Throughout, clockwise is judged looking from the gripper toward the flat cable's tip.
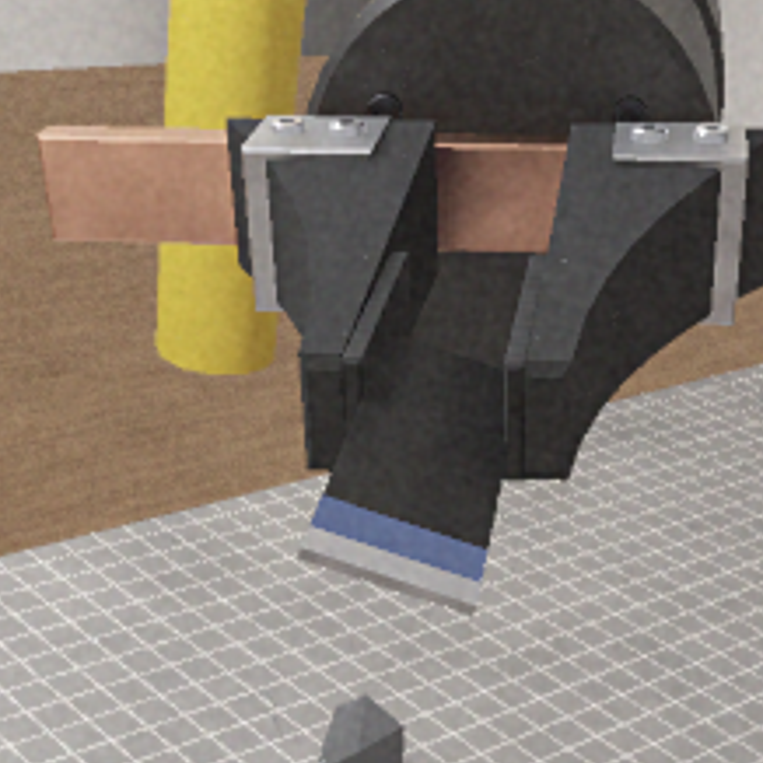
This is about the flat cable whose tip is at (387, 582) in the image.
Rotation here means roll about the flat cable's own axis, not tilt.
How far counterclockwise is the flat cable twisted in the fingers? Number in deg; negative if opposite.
18
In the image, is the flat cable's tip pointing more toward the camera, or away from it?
Toward
